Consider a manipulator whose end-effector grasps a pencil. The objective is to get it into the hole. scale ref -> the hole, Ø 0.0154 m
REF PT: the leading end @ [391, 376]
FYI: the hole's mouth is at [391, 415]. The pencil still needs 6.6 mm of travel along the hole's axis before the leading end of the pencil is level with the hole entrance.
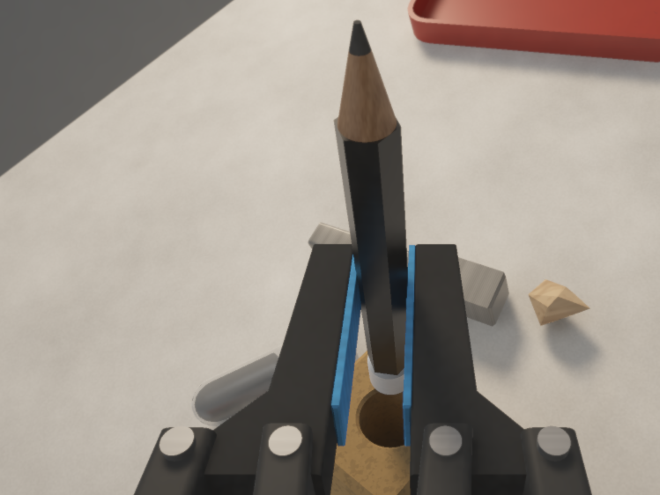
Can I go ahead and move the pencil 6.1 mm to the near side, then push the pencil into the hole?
No. Swing the pencil's rear end 6° to the far side, pivoting on its leading end. Then make that move, and slide it straight in.
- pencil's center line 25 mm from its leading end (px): [385, 316]
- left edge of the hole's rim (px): [358, 418]
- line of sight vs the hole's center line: 31°
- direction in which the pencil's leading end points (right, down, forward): [0.01, 0.69, 0.72]
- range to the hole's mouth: 15.3 cm
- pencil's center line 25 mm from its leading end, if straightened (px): [386, 306]
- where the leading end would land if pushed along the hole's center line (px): [392, 392]
